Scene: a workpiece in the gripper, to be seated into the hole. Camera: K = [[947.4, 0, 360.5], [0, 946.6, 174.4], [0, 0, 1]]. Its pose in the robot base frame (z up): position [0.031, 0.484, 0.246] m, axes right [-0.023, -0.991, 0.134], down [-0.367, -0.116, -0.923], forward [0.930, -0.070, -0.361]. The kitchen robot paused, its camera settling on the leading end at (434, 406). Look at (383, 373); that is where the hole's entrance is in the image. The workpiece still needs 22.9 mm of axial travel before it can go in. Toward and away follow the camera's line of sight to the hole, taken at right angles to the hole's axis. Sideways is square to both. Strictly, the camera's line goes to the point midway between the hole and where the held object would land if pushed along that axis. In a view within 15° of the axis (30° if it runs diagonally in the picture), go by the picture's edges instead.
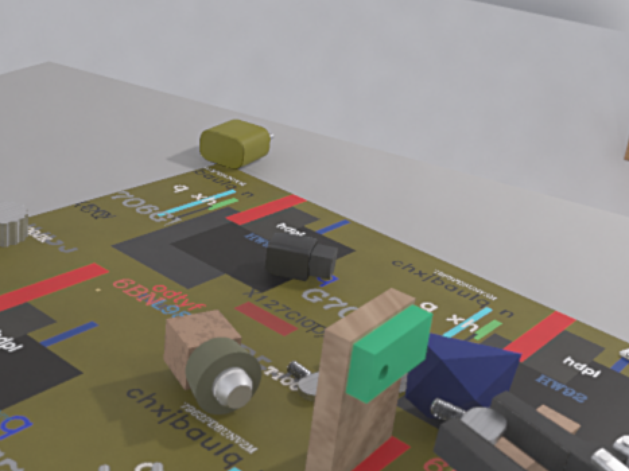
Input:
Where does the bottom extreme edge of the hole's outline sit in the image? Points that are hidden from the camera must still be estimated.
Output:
(379, 381)
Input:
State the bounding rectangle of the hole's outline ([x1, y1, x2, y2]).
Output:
[378, 364, 388, 381]
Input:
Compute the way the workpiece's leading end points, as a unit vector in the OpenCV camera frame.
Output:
[-0.84, -0.29, 0.46]
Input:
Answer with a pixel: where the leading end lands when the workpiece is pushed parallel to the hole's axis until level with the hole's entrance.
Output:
(381, 379)
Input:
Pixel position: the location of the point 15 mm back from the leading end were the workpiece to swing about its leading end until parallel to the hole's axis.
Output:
(471, 424)
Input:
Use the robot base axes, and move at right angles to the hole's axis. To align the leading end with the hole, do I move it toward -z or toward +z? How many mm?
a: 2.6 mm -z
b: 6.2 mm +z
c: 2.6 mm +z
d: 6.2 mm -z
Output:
c
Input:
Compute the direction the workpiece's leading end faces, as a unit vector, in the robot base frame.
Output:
[0.55, 0.84, -0.01]
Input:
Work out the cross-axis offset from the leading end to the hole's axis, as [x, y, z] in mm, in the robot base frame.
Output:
[0.7, -0.5, 2.6]
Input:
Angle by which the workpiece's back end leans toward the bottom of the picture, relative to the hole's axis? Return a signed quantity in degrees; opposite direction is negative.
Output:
-2
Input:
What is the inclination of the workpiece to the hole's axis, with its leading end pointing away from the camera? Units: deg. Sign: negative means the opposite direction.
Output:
-1
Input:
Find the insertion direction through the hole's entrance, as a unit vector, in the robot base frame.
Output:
[0.58, 0.82, 0.00]
